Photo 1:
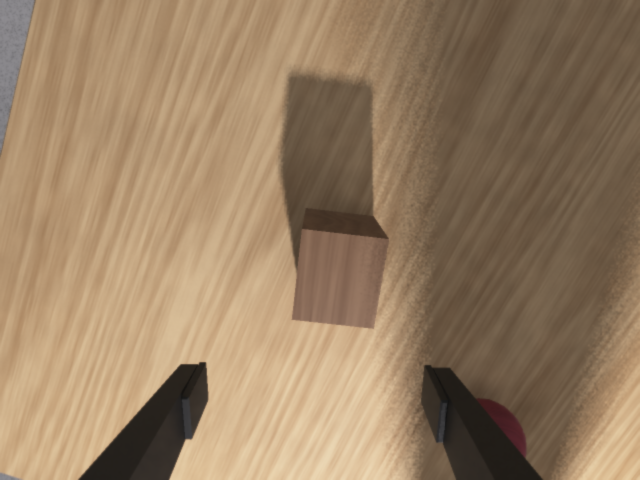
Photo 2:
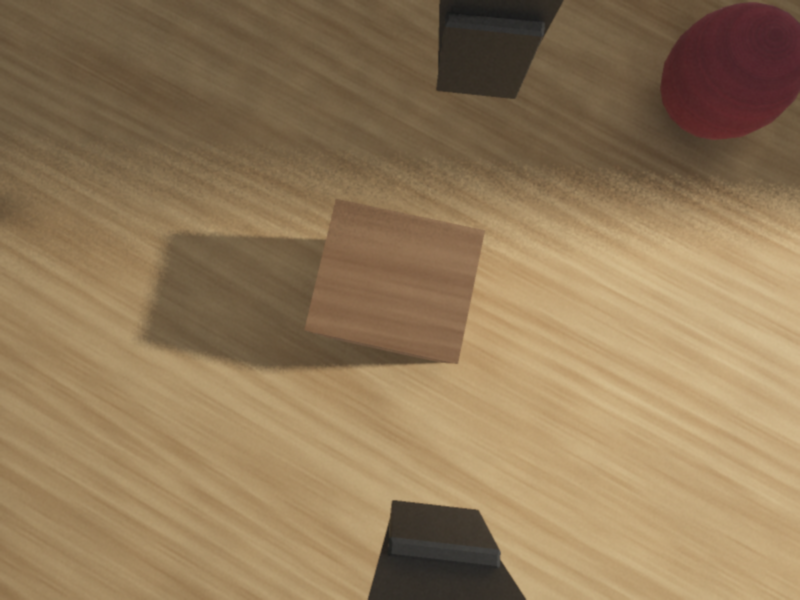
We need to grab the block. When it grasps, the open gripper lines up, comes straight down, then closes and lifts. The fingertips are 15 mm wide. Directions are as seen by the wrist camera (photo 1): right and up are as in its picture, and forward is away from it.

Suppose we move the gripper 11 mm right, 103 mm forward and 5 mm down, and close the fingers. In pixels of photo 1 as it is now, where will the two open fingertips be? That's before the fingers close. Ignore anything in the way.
[274, 328] and [395, 330]

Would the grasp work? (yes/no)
no

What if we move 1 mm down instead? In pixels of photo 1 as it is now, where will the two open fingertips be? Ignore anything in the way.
[207, 384] and [422, 387]

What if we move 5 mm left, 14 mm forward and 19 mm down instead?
[204, 418] and [398, 420]

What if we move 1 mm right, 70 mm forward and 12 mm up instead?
[248, 308] and [389, 310]

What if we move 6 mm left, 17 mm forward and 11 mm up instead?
[203, 336] and [393, 339]
